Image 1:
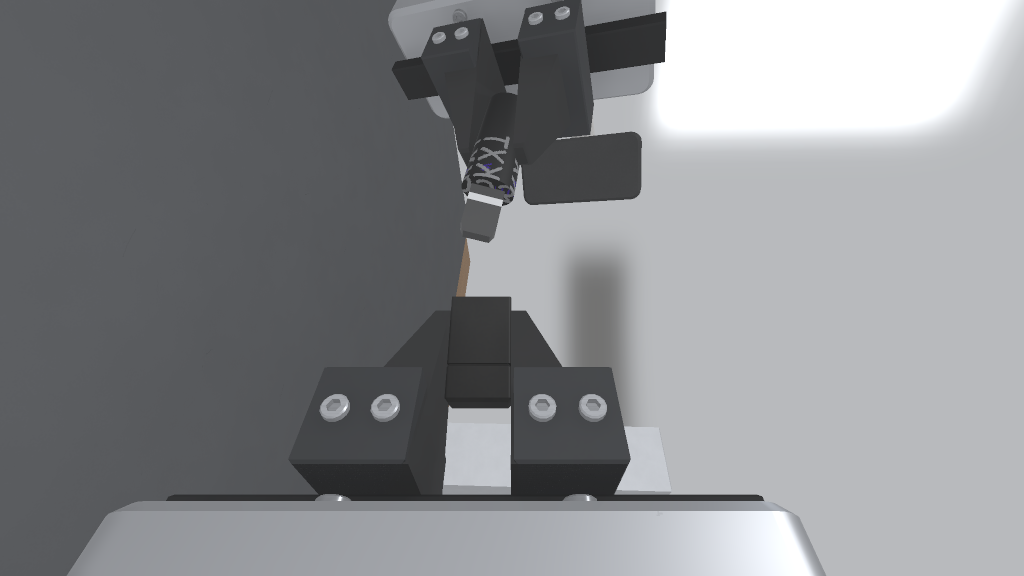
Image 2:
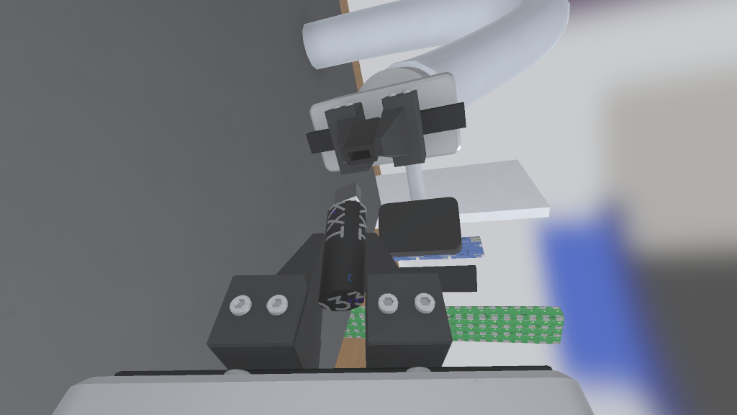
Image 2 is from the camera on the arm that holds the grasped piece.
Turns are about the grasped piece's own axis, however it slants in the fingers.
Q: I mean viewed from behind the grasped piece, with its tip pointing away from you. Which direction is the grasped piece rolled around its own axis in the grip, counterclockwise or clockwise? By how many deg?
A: 25.7 degrees counterclockwise

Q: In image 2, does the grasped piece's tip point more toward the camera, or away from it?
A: away
